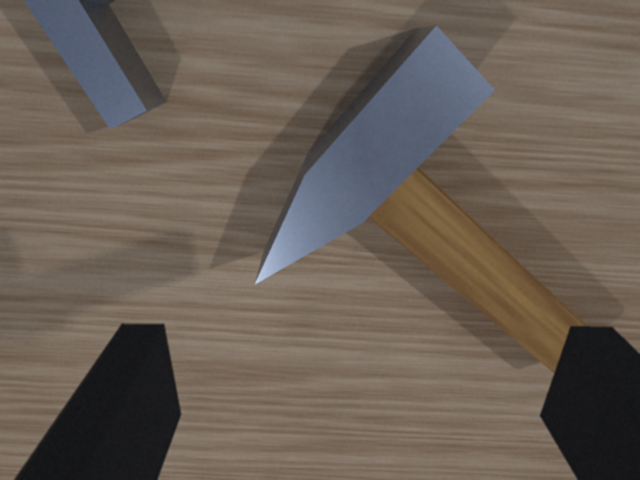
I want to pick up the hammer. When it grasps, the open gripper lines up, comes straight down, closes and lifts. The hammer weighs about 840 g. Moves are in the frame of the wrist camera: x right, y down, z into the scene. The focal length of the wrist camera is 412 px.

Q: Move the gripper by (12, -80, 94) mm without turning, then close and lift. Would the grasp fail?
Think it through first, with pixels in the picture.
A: Open fingertips: (281, 112) and (456, 114)
Their height above the table: 7 mm
Way in: a finger hits the hammer at (486, 97).
Answer: Yes.

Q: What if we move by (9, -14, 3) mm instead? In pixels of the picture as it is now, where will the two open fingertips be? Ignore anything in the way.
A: (224, 292) and (581, 294)

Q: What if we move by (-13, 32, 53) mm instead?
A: (193, 412) and (422, 413)

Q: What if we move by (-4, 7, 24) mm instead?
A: (194, 365) and (484, 367)
